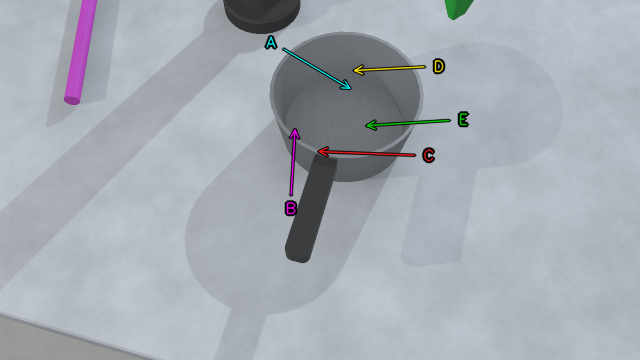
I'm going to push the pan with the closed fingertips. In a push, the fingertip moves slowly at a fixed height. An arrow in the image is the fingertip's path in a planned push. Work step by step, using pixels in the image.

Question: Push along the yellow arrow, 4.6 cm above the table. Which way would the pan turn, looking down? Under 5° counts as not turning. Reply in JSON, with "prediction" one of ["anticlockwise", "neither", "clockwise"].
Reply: Center of mass: (343, 119)
Path: (424, 66) to (354, 70)
Looking along the push, its line passes 4.3 cm right of the center of mass.
Pushing on the right turns it counterclockwise.
Answer: {"prediction": "anticlockwise"}
